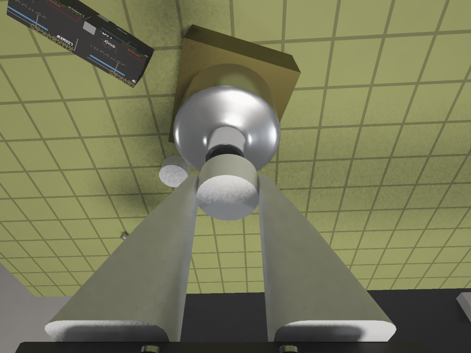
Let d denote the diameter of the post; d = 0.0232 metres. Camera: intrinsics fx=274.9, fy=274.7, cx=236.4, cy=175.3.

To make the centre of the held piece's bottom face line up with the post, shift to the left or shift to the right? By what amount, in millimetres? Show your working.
Leading end at (228, 177), post at (225, 161)
Gap along the axis ≈ 15.8 mm
Pushed straight on, it lands at (229, 159)
Its miss has a component of 4.2 px to the right
Scale that way ≈ 1.79 px/mm
Offset = 4.2 / 1.79 = 2.3 mm
Answer: 2.3 mm left
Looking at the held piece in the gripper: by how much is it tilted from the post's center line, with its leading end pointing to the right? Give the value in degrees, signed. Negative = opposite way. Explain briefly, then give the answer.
Leading end at (228, 177)
10 mm back along its center line: (228, 190)
If it were straight, that would be at (228, 190)
The difference has a component of 0.2 px to the left
At about 2.06 px/mm, that's 0.2 / 2.06 = 0.1 mm
Its tail end leans asin(0.1 / 10) = 1° that way, so its leading end points to the right
Answer: 1
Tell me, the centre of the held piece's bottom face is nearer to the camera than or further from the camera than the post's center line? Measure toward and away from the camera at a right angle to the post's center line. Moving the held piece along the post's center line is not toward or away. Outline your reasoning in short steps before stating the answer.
Leading end at (228, 177), post at (225, 161)
Gap along the axis ≈ 15.8 mm
Pushed straight on, it lands at (229, 159)
Its miss has a component of 2.6 px nearer to the camera
Scale that way ≈ 1.45 px/mm
Offset = 2.6 / 1.45 = 1.8 mm
Answer: Nearer
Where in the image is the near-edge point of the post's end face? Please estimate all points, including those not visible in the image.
(226, 144)
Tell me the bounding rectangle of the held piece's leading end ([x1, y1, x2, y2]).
[200, 153, 257, 197]
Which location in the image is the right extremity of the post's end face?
(245, 162)
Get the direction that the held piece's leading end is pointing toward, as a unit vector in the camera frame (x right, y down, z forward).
[0.02, -0.63, 0.78]
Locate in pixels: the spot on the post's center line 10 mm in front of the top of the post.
(224, 172)
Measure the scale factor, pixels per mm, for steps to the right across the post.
1.8
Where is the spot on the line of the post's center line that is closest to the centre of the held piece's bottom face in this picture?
(224, 179)
